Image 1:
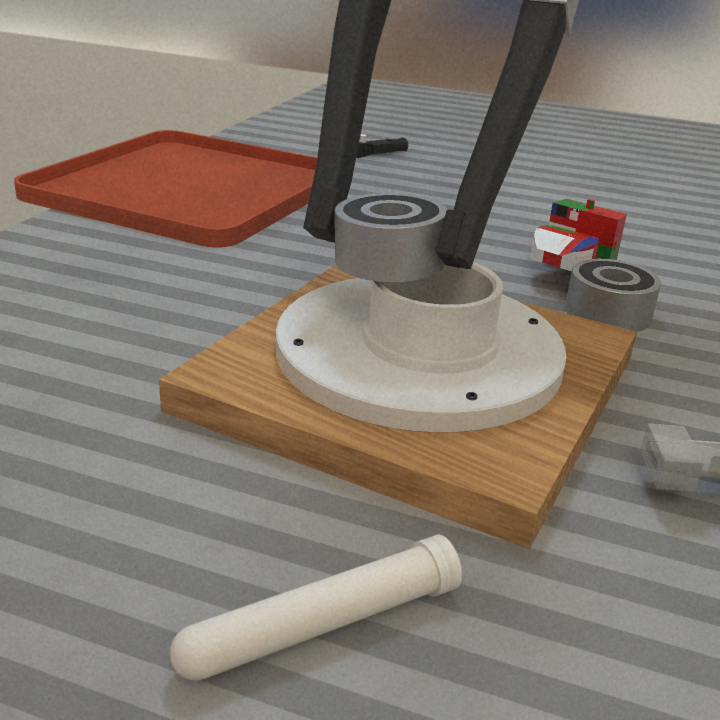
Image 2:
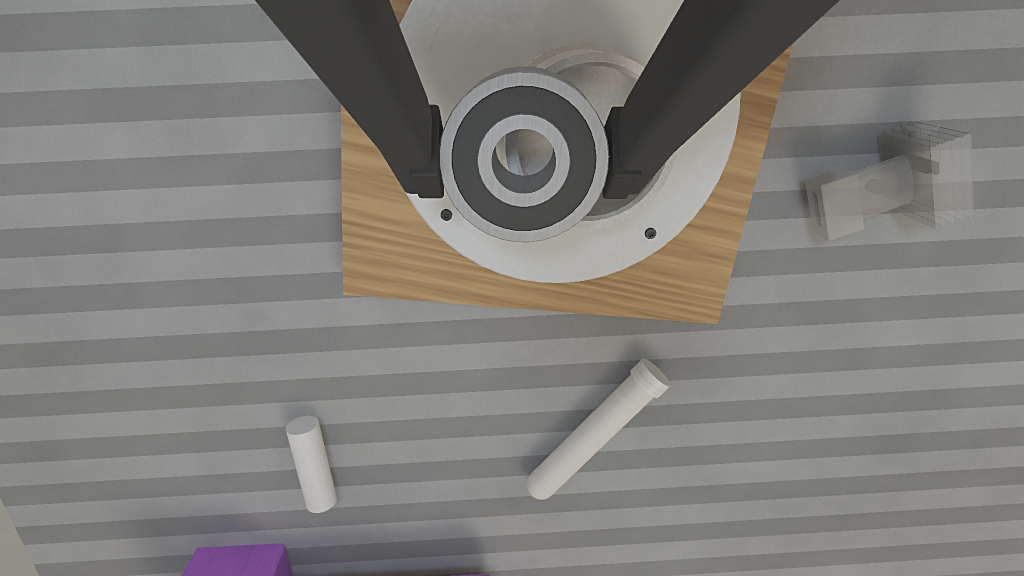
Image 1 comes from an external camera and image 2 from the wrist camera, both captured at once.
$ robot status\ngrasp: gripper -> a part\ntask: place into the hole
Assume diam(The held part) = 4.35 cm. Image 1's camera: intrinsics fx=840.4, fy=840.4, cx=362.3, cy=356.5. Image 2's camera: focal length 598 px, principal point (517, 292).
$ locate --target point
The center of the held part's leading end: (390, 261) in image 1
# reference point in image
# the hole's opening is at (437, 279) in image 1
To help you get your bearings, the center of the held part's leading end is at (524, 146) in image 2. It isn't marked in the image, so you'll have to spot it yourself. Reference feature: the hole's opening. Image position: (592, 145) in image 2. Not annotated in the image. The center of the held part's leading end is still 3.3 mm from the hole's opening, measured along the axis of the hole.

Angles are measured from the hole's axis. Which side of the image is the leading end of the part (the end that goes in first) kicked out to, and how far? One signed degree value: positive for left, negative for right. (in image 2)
-3°

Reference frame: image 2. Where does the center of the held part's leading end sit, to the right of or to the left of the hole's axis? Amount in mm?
left, 20.1 mm

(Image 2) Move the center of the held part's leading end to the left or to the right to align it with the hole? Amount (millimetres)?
right, 20.1 mm

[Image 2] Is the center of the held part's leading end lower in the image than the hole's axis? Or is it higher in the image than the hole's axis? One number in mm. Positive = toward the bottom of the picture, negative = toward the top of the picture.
-0.4
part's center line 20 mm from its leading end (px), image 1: (391, 212)
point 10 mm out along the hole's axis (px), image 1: (440, 255)
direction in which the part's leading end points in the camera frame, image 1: [0.00, 0.89, 0.46]
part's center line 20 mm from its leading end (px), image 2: (523, 161)
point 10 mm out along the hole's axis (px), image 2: (597, 152)
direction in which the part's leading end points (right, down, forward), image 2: [0.02, -0.40, 0.91]
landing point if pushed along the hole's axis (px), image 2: (523, 144)
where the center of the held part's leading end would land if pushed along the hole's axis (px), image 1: (389, 268)

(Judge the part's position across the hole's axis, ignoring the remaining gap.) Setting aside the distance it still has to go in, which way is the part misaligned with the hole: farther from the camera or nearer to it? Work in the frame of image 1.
Farther

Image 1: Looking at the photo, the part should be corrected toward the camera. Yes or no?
Yes
